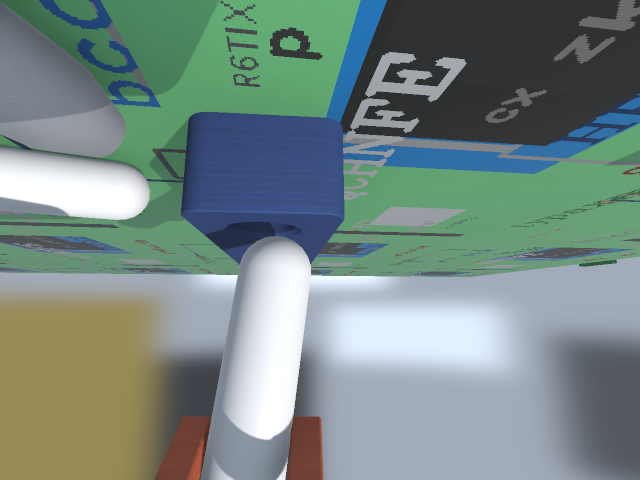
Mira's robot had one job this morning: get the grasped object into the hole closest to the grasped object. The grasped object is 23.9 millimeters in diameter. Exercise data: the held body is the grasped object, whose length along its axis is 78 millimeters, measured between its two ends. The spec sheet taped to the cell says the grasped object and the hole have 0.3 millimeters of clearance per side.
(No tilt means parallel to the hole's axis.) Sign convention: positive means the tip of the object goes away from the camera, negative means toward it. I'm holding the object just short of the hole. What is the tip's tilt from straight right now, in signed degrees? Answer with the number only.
2

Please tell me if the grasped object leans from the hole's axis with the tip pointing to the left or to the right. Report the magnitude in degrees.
right, 8°

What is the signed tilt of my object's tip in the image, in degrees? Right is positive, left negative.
8°

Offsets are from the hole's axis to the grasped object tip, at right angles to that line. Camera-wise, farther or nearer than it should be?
Nearer

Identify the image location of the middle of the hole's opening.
(263, 231)

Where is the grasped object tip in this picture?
(280, 238)

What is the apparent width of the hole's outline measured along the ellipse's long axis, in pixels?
67 px

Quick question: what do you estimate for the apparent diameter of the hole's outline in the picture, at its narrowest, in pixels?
14 px

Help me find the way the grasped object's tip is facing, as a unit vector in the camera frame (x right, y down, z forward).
[0.13, -0.96, 0.24]

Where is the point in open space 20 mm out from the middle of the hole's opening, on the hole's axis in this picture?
(261, 285)

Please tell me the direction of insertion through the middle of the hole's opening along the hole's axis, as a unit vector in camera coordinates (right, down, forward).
[0.00, -0.98, 0.19]

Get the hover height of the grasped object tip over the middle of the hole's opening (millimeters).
4.1 mm

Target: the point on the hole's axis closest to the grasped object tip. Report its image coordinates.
(262, 241)

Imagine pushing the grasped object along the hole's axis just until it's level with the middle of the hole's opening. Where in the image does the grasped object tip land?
(280, 226)
